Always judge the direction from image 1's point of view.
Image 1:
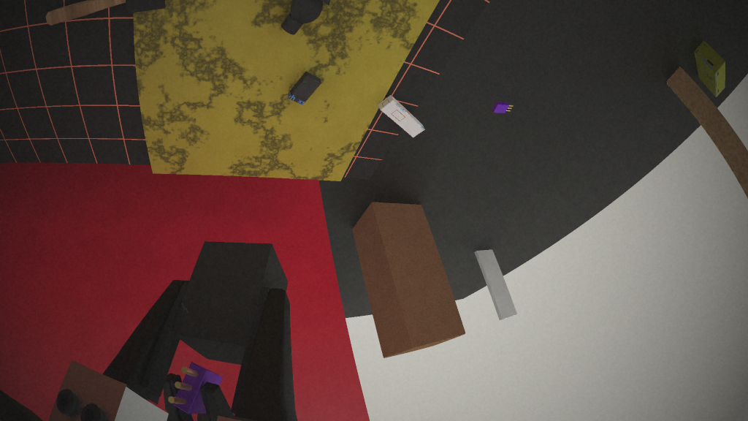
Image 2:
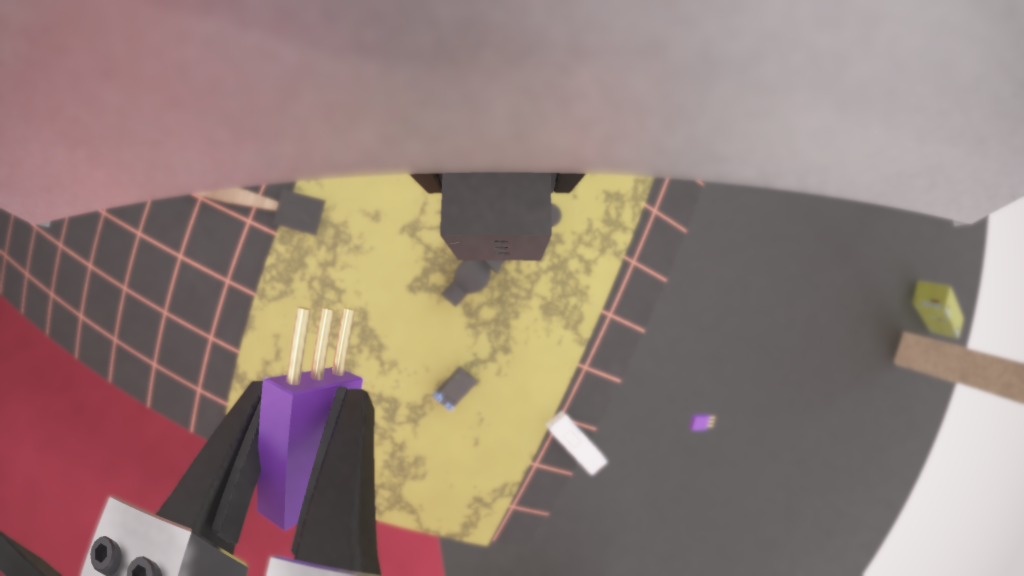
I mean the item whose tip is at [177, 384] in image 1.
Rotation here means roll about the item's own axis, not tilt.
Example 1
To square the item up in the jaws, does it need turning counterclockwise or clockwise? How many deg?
16 degrees counterclockwise
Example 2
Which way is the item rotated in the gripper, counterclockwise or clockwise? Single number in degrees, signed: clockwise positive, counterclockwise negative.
16
